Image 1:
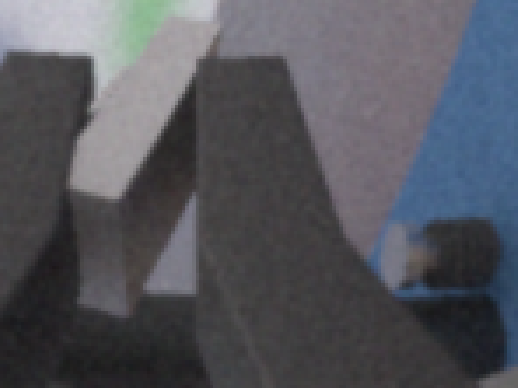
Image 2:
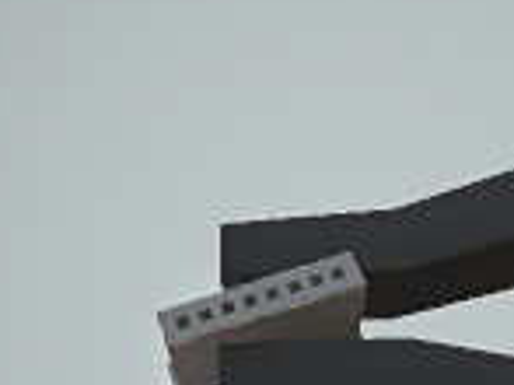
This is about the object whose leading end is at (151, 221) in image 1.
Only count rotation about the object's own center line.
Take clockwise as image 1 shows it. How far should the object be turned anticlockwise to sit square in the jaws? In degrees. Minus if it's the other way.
17.8
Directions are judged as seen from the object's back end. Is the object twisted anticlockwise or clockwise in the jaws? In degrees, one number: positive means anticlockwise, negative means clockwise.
-17.8
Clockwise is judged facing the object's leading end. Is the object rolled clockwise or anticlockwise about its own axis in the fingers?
anticlockwise
